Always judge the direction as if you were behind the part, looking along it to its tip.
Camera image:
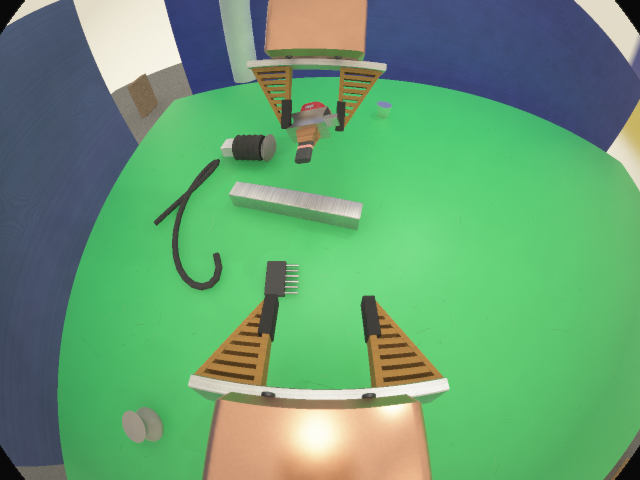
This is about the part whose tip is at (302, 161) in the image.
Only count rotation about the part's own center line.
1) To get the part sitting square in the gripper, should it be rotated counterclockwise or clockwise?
counterclockwise
